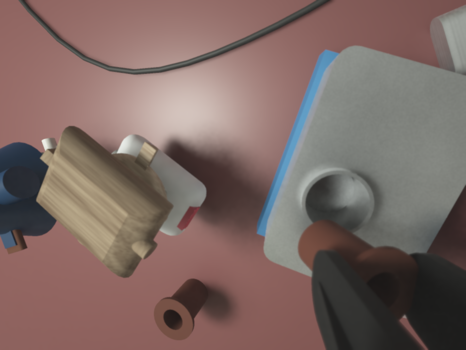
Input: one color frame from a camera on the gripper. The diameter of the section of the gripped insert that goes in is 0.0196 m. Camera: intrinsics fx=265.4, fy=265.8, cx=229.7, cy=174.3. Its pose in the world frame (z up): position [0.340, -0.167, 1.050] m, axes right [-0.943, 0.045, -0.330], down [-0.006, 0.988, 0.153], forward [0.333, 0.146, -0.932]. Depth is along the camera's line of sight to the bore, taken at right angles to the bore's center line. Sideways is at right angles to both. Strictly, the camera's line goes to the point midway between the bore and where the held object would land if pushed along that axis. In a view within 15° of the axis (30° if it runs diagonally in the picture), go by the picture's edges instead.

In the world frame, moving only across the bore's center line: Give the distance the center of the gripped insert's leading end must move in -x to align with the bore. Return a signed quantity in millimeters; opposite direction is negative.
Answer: 6.4
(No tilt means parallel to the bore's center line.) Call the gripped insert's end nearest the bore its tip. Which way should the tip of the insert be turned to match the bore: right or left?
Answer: Right
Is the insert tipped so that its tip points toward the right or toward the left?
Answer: Its tip points toward the left.
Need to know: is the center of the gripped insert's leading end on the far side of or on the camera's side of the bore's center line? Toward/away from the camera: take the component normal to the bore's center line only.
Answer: far side
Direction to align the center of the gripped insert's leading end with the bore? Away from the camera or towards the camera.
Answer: towards
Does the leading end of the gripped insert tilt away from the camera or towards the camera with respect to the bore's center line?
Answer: towards
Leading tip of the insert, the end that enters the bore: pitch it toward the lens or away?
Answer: Away
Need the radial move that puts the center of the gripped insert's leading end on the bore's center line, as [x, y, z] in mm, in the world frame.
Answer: [-6.4, -13.8, -0.2]
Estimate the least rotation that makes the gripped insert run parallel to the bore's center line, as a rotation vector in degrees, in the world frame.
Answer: [3, 24, -1]
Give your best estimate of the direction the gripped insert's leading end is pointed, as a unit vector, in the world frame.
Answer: [0.53, -0.09, -0.84]
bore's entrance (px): [336, 204]
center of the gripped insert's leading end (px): [321, 243]
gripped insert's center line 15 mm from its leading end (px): [346, 265]
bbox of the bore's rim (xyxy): [305, 174, 370, 232]
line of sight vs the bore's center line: 21°
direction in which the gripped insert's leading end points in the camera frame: [-0.23, -0.22, 0.95]
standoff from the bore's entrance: 6.2 mm
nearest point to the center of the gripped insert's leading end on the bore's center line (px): [340, 209]
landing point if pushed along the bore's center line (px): [319, 236]
